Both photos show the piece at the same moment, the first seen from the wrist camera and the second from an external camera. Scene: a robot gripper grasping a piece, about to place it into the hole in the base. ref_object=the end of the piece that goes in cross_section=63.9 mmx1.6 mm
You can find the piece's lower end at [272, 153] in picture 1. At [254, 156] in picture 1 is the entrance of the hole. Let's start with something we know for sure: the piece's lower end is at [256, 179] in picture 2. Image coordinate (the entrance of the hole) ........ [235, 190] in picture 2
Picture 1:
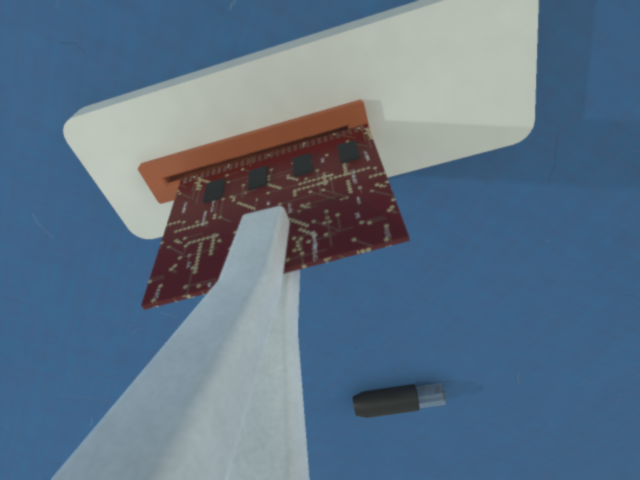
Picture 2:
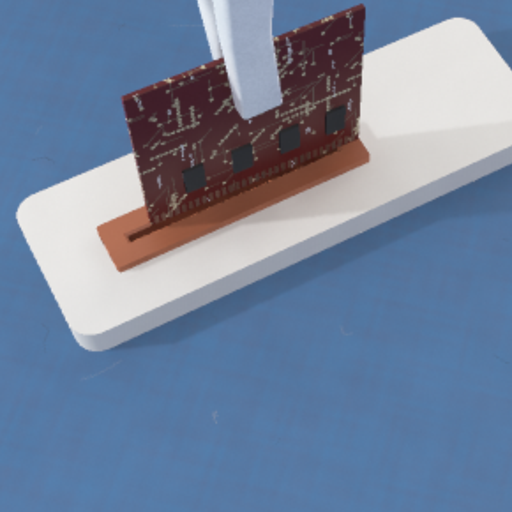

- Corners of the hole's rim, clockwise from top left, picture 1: [165, 178], [346, 127], [347, 133], [168, 183]
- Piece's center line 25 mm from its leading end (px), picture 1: [271, 197]
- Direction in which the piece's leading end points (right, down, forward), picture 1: [-0.08, -0.65, 0.75]
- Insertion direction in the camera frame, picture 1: [-0.04, -0.62, 0.79]
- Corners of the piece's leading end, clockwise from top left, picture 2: [152, 220], [352, 136], [355, 140], [155, 224]
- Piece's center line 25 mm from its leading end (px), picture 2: [252, 126]
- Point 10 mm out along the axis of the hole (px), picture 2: [231, 169]
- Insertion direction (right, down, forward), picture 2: [-0.02, 0.47, 0.88]
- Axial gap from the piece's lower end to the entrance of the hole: 1.1 mm
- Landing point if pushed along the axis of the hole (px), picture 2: [256, 181]
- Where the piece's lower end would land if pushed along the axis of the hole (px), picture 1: [272, 151]

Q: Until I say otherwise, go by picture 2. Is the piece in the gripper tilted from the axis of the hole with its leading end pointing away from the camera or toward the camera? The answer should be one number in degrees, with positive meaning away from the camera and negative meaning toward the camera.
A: 3

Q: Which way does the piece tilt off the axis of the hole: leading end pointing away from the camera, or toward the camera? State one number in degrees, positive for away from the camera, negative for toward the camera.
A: 3

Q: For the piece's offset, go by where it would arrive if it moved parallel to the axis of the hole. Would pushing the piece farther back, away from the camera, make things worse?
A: Yes

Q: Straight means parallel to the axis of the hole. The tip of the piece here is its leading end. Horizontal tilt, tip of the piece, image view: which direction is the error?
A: Left

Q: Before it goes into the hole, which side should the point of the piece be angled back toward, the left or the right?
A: It should be angled back toward the right.

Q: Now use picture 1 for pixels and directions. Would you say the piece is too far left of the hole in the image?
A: No
